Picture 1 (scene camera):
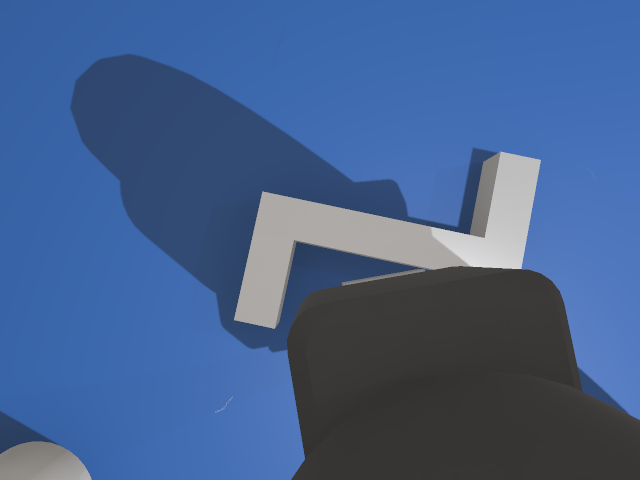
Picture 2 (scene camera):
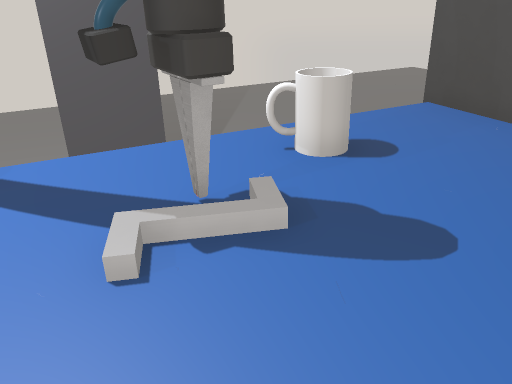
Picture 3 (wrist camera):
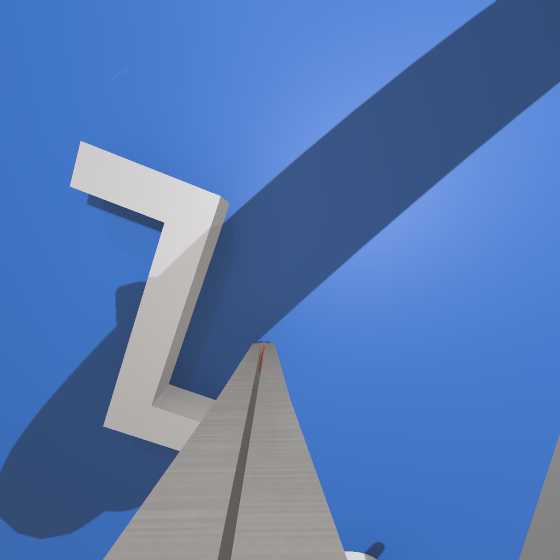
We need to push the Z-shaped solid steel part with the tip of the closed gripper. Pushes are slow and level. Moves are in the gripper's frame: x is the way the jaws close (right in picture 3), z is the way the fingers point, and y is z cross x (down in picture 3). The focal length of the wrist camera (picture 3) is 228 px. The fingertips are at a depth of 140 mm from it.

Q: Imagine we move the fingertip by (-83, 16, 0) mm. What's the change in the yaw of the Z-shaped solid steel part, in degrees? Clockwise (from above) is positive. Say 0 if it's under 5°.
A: 17

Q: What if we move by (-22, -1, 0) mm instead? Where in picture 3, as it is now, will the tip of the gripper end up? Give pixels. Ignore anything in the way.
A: (228, 347)
